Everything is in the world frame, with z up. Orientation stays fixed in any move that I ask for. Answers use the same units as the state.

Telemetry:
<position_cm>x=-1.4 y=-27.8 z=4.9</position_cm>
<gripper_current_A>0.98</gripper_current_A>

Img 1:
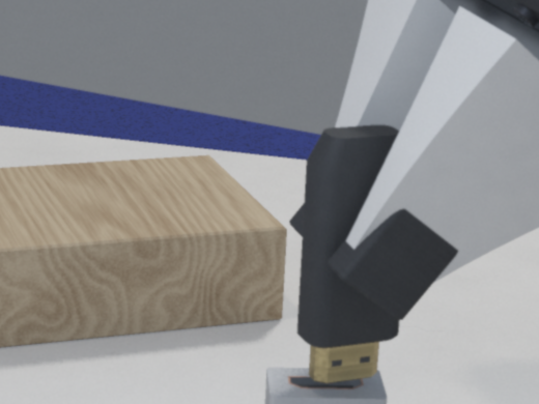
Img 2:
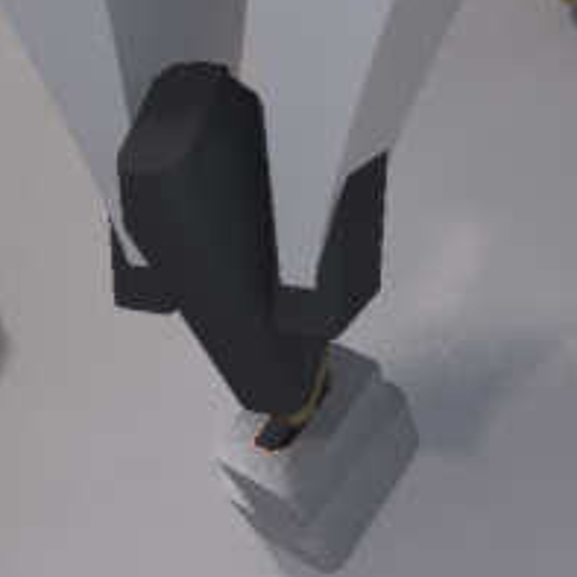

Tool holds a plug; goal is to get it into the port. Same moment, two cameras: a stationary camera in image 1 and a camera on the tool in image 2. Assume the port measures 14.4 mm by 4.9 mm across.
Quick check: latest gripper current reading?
0.98 A
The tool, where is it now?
x=-1.4 y=-27.8 z=4.9
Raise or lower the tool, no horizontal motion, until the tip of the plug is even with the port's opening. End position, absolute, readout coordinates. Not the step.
x=-1.4 y=-27.8 z=4.8
